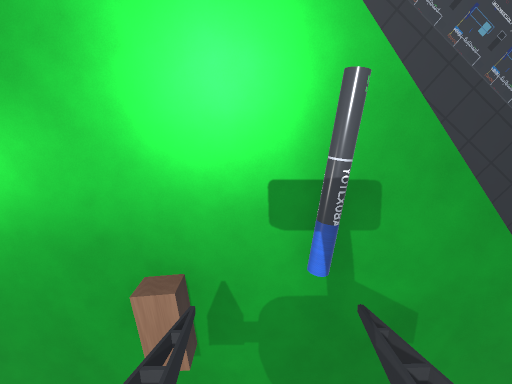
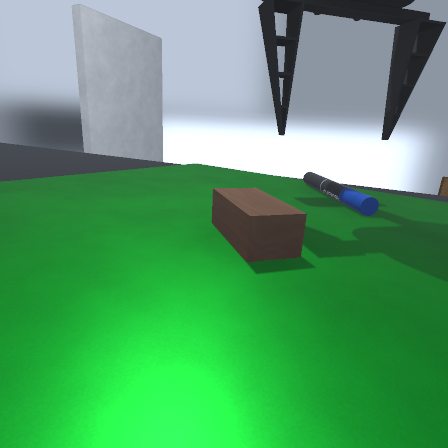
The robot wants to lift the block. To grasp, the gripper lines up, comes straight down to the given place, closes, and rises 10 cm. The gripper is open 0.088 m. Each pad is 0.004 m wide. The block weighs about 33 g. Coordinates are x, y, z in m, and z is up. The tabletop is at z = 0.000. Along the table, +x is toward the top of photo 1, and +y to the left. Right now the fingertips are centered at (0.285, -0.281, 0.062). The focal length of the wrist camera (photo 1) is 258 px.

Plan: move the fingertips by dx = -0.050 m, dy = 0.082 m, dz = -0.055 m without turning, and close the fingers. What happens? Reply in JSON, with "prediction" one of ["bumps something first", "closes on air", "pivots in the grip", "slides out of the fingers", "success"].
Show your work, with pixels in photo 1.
Open fingertips: (112, 315) and (222, 313)
Their height above the table: 0.007 m
Way in: clear.
The fingers overlap it by 0.018 m from their tips.
Width at the pads: 0.032 m
Once gripped, the pads press on it about 5° from head-on.
Weight: about 33 g
Center of mass: (166, 322), 0.003 m horizontally from the middle of where it's gripped
The pads can hold that.
Answer: {"prediction": "success"}
